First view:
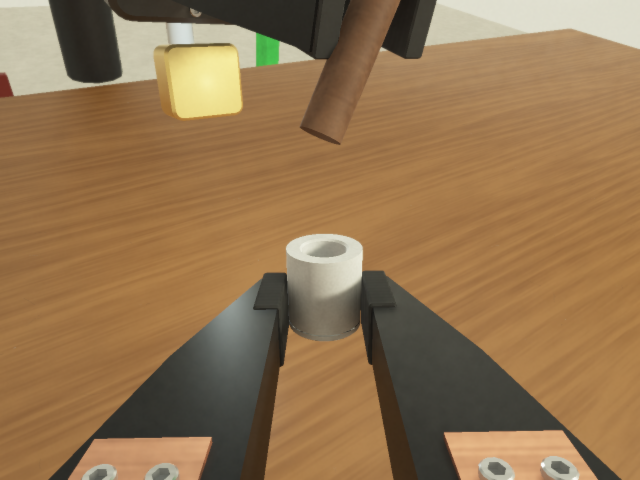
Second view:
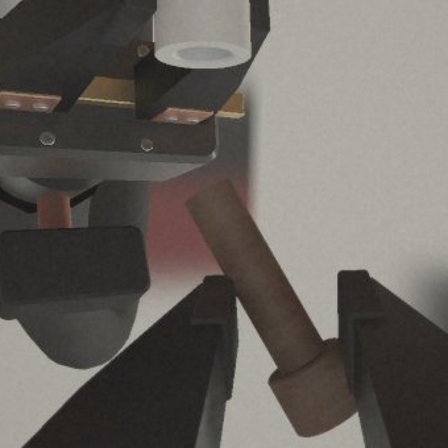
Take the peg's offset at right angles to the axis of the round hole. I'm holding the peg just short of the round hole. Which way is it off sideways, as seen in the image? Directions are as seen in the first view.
Left.

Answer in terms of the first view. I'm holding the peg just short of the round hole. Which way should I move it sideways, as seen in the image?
Right.

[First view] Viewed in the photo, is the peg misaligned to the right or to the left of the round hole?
Left

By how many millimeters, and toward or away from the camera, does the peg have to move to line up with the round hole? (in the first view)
1.6 mm toward the camera.

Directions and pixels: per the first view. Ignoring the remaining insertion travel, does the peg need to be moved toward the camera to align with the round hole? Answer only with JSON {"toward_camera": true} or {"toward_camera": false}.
{"toward_camera": true}

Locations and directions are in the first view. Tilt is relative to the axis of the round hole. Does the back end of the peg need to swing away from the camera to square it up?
No

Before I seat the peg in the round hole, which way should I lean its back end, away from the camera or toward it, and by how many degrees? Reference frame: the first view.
Toward the camera, by 16 degrees.

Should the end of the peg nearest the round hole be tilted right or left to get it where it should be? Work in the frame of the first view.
right
